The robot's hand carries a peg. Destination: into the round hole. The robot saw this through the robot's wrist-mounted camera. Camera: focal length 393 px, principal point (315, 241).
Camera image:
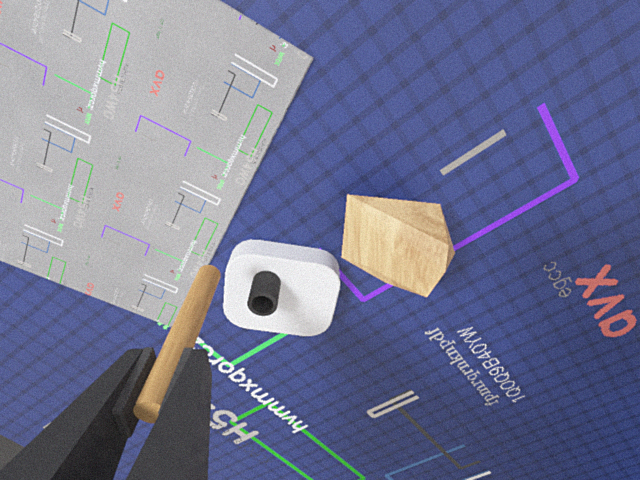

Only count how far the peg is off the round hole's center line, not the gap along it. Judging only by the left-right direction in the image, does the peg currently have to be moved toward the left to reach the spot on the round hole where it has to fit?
No
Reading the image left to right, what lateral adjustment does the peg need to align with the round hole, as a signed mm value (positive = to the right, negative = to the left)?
+21 mm
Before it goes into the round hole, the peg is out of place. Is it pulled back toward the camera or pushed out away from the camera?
Pulled back
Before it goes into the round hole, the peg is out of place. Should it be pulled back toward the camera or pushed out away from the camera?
Pushed out
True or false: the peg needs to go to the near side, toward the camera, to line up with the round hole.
False
